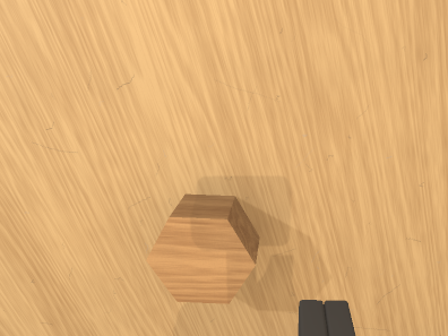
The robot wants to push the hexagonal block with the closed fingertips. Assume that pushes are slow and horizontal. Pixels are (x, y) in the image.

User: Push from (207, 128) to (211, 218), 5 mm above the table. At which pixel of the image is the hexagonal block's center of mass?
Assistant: (206, 247)

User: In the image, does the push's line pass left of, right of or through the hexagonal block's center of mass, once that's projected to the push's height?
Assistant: Through it

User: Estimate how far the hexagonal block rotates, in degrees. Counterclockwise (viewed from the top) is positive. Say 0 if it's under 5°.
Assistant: 0
